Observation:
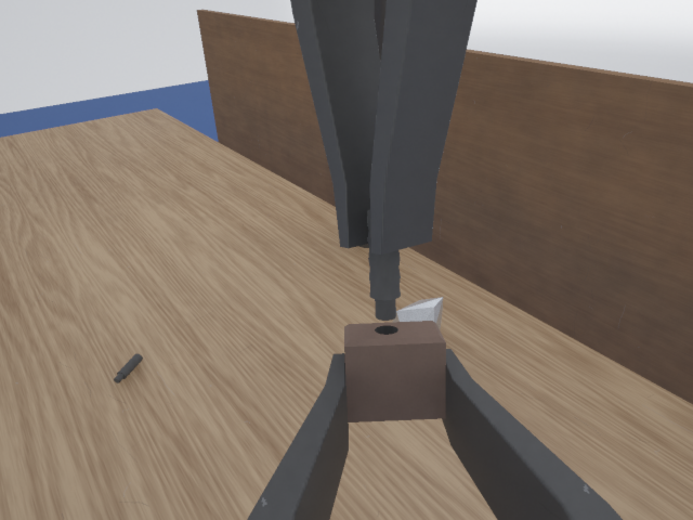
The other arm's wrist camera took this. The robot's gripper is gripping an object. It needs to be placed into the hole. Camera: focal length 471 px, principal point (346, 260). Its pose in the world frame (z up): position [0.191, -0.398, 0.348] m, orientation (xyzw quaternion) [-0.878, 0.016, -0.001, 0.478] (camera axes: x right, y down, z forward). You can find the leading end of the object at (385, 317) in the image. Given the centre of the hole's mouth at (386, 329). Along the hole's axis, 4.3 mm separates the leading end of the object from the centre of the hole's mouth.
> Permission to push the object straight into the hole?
Yes. It's lined up and straight, so guide it straight in.

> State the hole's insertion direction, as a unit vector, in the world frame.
[0.02, -0.33, -0.94]

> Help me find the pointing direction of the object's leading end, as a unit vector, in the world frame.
[0.02, -0.33, -0.94]

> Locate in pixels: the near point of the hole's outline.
(386, 334)

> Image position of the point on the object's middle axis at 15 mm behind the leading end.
(384, 271)

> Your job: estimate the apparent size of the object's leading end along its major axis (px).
21 px

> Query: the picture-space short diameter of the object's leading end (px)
7 px

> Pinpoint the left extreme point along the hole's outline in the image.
(374, 330)

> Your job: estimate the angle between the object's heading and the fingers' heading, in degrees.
0.2°

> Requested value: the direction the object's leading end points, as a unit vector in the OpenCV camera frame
[0.05, 0.97, 0.24]

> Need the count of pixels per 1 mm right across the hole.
3.2

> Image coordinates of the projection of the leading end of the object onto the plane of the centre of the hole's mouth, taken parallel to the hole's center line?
(386, 329)
